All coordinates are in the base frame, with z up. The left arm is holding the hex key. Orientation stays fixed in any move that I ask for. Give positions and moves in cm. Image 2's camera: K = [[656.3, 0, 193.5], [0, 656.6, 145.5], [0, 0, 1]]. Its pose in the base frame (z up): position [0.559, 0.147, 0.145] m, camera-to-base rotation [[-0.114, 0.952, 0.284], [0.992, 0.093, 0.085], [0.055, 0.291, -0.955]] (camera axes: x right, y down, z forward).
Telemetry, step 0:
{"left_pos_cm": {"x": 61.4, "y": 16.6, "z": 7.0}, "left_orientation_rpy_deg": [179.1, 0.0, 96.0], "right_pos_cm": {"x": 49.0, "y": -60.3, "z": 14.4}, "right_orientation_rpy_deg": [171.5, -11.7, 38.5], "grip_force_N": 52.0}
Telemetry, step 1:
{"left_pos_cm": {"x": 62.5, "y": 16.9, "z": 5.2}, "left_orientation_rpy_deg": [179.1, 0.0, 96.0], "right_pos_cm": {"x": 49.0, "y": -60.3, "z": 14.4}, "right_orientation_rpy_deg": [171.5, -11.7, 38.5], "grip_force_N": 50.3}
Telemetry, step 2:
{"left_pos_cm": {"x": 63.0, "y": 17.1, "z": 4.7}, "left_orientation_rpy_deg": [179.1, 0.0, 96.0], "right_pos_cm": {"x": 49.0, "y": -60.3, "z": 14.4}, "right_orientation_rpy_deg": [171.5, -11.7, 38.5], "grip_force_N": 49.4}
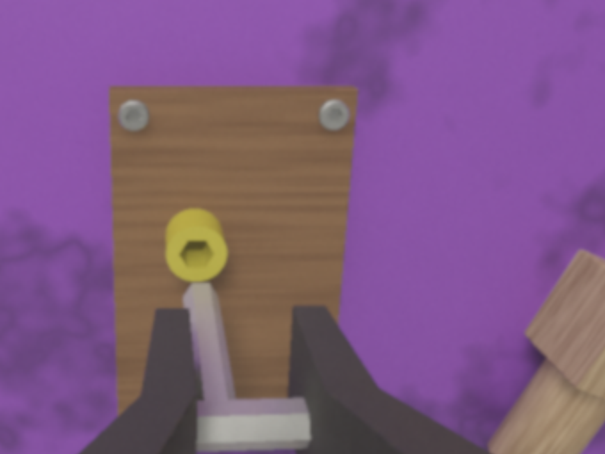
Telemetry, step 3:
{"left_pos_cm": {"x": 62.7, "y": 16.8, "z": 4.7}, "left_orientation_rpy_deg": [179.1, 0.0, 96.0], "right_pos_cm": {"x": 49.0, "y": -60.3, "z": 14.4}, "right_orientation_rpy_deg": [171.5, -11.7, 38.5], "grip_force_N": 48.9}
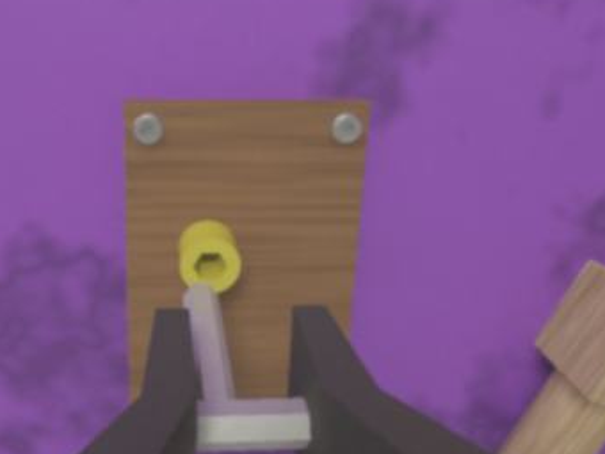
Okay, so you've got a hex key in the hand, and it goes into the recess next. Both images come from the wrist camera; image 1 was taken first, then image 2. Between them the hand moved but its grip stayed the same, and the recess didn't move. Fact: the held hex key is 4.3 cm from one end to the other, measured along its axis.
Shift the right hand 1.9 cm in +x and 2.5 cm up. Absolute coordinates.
{"x": 50.9, "y": -60.3, "z": 16.9}
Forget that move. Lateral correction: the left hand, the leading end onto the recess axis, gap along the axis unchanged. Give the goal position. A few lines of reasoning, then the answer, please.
Now at {"x": 62.7, "y": 16.8, "z": 4.7}
Move by {"x": -0.4, "y": 0.2, "z": 0.0}
x: 62.7 - 0.4 = 62.3
y: 16.8 + 0.2 = 17.0
z: 4.7 + 0.0 = 4.7
Answer: {"x": 62.3, "y": 17.0, "z": 4.7}
